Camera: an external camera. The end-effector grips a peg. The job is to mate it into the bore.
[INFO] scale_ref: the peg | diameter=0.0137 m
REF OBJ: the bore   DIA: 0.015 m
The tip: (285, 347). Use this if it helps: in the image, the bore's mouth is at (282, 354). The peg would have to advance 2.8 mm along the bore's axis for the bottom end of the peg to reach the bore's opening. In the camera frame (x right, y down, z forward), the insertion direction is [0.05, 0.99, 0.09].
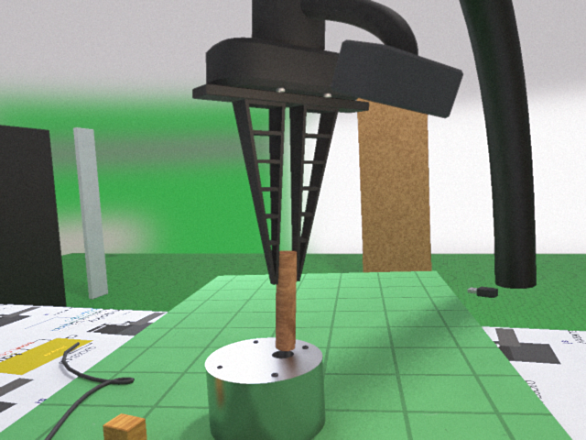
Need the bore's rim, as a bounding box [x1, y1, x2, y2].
[271, 350, 293, 358]
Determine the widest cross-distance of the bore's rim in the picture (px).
22 px
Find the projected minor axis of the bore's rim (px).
8 px
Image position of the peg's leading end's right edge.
(295, 347)
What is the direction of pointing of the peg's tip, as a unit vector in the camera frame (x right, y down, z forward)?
[-0.01, 0.99, 0.12]
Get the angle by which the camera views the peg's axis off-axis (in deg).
68°
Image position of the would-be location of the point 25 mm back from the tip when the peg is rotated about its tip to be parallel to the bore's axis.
(283, 311)
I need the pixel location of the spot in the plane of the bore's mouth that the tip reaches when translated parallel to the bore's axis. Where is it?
(285, 351)
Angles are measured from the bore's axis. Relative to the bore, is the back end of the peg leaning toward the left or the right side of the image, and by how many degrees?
Toward the right side, 4 degrees
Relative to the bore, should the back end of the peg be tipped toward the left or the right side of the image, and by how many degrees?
Toward the left side, 4 degrees
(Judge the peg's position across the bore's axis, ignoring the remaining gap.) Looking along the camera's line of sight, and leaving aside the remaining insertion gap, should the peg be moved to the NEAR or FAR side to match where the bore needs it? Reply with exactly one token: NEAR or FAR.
NEAR
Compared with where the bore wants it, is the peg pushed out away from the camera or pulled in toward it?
Pushed out
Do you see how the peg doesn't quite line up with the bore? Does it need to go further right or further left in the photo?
It needs to go further left.
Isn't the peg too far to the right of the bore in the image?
Yes
